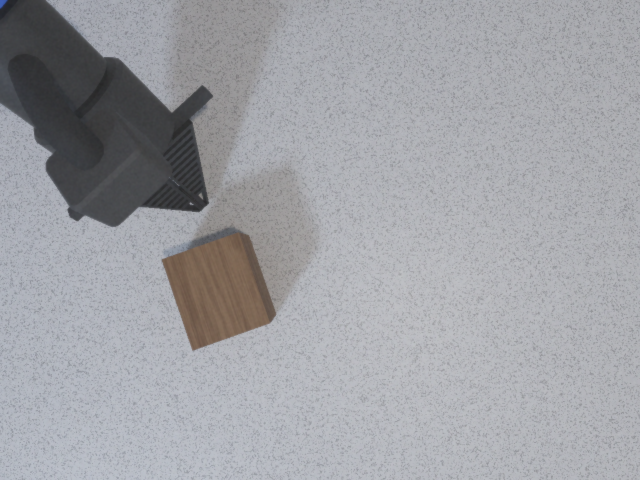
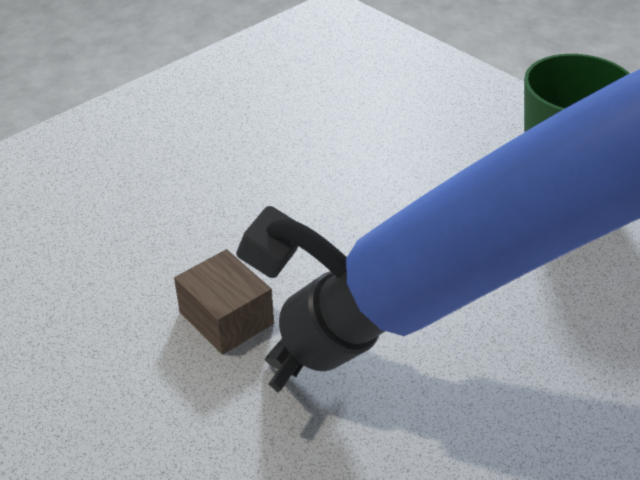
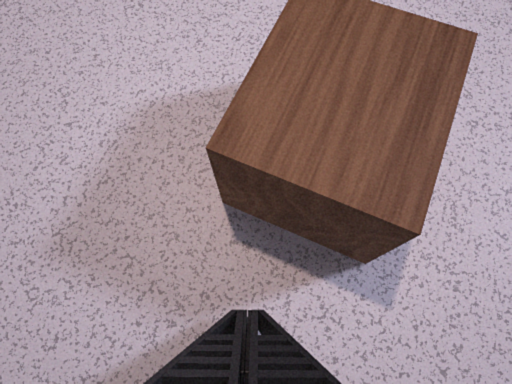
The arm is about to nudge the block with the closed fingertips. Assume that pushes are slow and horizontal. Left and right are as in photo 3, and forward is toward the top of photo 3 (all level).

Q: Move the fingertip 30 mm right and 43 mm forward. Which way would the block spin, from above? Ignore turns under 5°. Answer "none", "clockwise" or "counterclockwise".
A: counterclockwise
